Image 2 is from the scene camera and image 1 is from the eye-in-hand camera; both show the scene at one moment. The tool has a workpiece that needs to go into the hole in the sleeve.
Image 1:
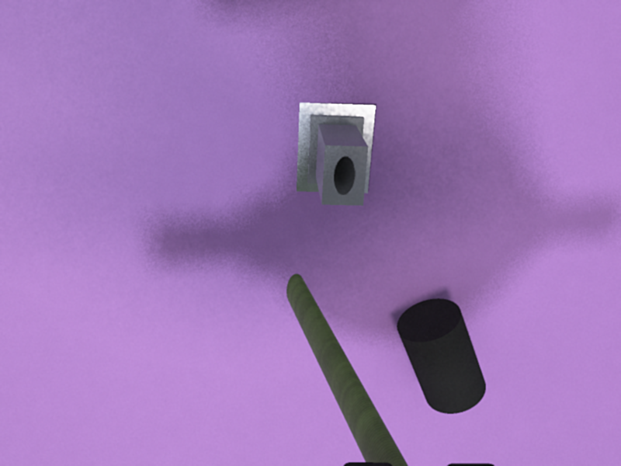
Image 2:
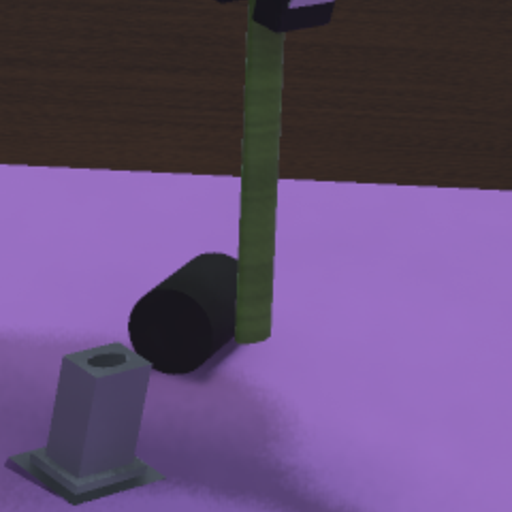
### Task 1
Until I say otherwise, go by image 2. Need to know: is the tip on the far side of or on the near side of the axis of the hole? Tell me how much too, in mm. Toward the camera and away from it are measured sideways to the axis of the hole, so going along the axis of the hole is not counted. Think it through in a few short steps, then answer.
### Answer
Image 2: tip at (252, 339), hole at (107, 359)
Image 1: tip at (295, 289), hole at (344, 176)
Let g be the gap along the axis, d the offset away from image 2's camera, and s the offset to the right in image 2
s ≈ 25.9 mm
In image 2 it looks 8.8 mm out along the axis: 0.9 g + 0.44 d - 0.02 s = 8.8
In image 1 it looks 21.2 mm out along the axis: 0.32 g + 0.9 d + 0.31 s = 21.2
Solving: g = 3.9 mm, d = 13.3 mm
Answer: far side, 13.3 mm
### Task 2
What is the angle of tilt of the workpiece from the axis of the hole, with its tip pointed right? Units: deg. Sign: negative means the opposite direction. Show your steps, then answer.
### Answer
Tip at (252, 339)
50 mm back along its center line: (263, 80)
If it were straight, that would be at (306, 95)
The difference has a component of 44.0 px left
At about 5.55 px/mm, that's 44.0 / 5.55 = 7.9 mm
Its tail end leans asin(7.9 / 50) = 9° that way, so its tip points right
Answer: +9
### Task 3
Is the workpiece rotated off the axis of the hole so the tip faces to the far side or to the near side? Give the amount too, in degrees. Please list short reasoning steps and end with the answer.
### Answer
If it were straight, the workpiece would be seen about 65° from end-on
It's seen about 73° from end-on
Its tail end leans 73 - 65 = 8° to the far side, so its tip points to the near side
Answer: near side, 8 deg
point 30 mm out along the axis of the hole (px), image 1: (362, 226)
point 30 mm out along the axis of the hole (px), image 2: (135, 214)
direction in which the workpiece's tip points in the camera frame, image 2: [0.01, 0.96, 0.28]
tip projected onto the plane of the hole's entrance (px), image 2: (249, 356)
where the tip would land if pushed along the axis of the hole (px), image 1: (294, 282)
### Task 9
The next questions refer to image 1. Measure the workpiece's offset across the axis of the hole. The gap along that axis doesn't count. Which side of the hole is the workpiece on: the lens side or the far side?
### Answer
the far side
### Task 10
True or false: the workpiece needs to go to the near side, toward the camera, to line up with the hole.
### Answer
True
